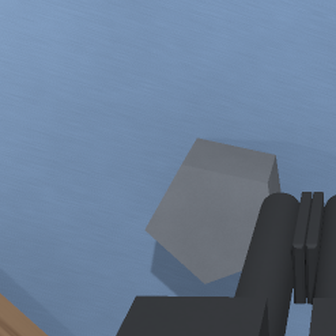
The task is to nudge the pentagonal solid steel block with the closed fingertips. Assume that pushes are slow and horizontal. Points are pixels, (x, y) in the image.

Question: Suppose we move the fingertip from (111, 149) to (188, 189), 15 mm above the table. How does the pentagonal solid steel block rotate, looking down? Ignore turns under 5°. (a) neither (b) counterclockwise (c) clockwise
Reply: a
